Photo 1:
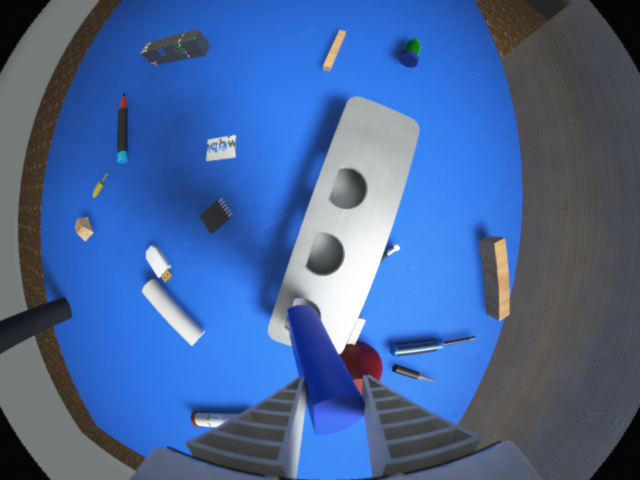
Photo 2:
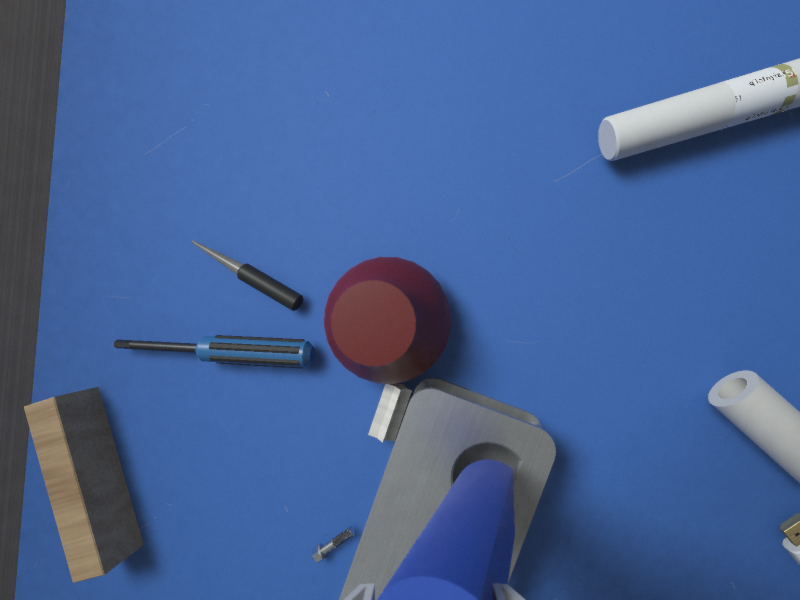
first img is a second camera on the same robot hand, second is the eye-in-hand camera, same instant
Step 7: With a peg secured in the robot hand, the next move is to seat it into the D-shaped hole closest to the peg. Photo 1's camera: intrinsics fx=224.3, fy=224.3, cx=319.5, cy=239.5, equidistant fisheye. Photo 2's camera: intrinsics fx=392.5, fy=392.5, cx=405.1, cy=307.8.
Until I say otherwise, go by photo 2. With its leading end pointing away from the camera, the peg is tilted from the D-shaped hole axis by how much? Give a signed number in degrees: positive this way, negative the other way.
9
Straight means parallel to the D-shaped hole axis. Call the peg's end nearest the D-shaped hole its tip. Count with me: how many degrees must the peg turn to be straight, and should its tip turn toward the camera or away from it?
9 degrees, toward the camera.
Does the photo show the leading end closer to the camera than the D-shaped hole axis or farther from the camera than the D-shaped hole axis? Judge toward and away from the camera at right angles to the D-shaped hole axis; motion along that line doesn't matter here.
Farther
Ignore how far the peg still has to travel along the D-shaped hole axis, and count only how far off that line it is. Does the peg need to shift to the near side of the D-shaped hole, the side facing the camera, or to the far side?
near
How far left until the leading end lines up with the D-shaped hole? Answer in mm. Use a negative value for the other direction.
-0.7
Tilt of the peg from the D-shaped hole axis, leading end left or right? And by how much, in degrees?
Right, 11°
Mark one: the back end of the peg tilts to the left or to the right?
left
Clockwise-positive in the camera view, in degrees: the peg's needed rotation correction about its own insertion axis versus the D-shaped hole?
21°
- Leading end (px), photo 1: (299, 322)
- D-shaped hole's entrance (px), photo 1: (300, 316)
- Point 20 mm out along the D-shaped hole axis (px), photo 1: (299, 327)
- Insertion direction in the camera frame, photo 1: [-0.02, -0.07, 1.00]
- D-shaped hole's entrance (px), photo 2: (489, 480)
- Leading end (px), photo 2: (491, 499)
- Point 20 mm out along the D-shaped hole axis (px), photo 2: (493, 502)
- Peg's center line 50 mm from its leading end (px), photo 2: (471, 557)
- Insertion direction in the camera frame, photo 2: [0.12, -0.01, 0.99]
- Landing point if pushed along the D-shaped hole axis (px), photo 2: (488, 483)
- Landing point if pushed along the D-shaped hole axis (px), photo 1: (300, 315)
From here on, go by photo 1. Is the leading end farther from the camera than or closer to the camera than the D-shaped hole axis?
Closer
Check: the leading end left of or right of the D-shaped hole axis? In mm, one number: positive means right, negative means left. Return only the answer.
0.2
